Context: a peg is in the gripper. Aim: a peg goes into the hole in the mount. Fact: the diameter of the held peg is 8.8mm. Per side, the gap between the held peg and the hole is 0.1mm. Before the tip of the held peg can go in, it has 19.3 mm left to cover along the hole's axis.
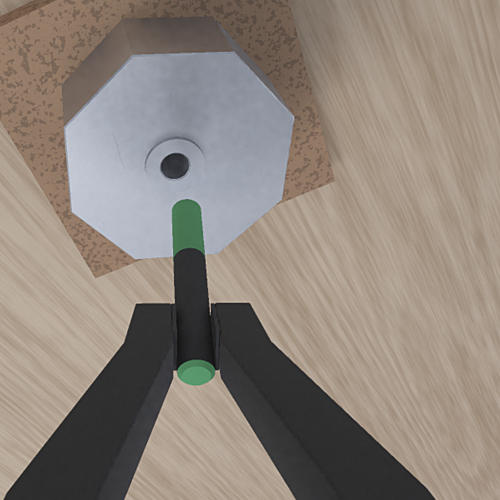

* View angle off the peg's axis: 35 degrees
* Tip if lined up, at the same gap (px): [184, 198]
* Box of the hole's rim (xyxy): [161, 153, 189, 179]
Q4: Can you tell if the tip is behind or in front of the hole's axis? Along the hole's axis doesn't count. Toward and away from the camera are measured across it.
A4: Behind
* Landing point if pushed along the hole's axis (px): [176, 177]
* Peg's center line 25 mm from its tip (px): [189, 262]
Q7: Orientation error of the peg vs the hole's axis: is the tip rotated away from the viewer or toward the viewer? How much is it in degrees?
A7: 2 degrees toward
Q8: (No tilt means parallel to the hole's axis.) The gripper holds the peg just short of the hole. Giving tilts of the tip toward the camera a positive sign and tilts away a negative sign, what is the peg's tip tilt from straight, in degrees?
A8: +2°
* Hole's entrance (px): [175, 166]
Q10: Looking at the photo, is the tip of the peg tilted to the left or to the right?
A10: To the right.
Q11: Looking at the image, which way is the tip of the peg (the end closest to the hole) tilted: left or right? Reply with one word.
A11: right
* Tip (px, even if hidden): [186, 209]
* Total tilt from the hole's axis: 8 degrees
